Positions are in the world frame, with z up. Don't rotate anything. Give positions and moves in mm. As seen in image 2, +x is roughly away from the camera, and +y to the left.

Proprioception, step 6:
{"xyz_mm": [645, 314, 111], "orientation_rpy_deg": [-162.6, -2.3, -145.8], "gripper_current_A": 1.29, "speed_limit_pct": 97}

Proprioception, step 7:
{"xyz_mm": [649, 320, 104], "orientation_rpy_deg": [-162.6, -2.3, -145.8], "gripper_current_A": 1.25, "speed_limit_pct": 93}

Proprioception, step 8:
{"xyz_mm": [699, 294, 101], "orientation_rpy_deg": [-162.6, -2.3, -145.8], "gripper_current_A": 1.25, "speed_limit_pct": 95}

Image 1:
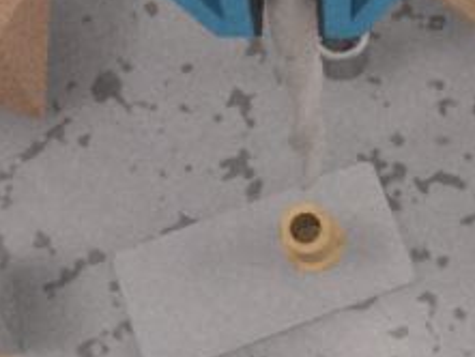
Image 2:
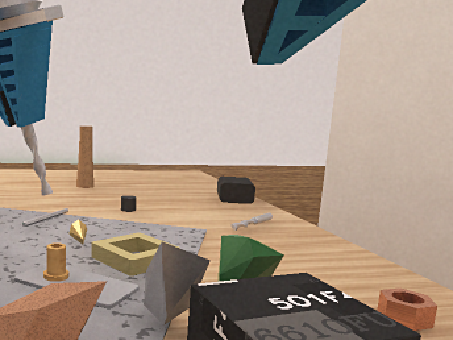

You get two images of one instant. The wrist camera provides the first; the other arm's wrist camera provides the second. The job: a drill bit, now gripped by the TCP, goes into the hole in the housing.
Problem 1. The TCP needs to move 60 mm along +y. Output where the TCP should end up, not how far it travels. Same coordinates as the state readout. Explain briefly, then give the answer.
Now at [699, 294, 101]
Move by [0, 60, 0]
x: 699 + 0 = 699
y: 294 + 60 = 354
z: 101 + 0 = 101
Answer: [699, 354, 101]
